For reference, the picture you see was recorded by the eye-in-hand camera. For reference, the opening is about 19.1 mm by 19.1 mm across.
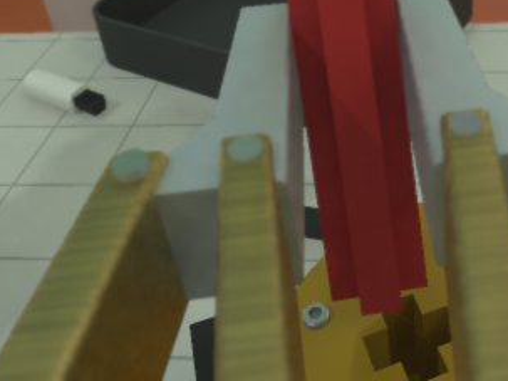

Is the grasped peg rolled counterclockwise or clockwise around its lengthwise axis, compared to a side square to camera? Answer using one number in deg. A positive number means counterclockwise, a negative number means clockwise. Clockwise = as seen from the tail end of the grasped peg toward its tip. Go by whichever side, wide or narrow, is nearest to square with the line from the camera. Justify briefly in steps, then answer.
Across its tip, its midline runs from (331, 289) to (425, 274)
Square to the camera, that would run from (331, 290) to (425, 274)
So it's rolled about 1° clockwise
Final answer: -1
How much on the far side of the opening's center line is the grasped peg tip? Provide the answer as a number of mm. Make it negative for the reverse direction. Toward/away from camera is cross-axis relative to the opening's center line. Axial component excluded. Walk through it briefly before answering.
Tip at (378, 282), opening at (411, 337)
Gap along the axis ≈ 14.9 mm
Pushed straight in, it lands at (383, 330)
Its miss has a component of 9.4 px away from the camera
Scale that way ≈ 4.45 px/mm
Offset = 9.4 / 4.45 = 2.1 mm
Final answer: 2.1
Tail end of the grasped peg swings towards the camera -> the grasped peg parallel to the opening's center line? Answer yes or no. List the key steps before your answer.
Tip at (378, 282)
50 mm back along its center line: (346, 39)
If it were straight, that would be at (358, 76)
The difference has a component of 48.6 px away from the camera
At about 3.25 px/mm, that's 48.6 / 3.25 = 15.0 mm
Its tail end leans asin(15.0 / 50) = 17° that way, so its tip points towards the camera
Final answer: Yes
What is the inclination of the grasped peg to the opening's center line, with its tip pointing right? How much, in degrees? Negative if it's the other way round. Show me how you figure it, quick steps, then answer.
Tip at (378, 282)
50 mm back along its center line: (346, 39)
If it were straight, that would be at (358, 76)
The difference has a component of 11.2 px left
At about 5.73 px/mm, that's 11.2 / 5.73 = 2.0 mm
Its tail end leans asin(2.0 / 50) = 2° that way, so its tip points right
Final answer: 2
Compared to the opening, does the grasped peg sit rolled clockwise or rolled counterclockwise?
Clockwise
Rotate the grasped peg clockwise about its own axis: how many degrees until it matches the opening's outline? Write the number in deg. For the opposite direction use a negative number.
-14
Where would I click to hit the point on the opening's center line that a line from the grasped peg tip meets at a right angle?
(408, 288)
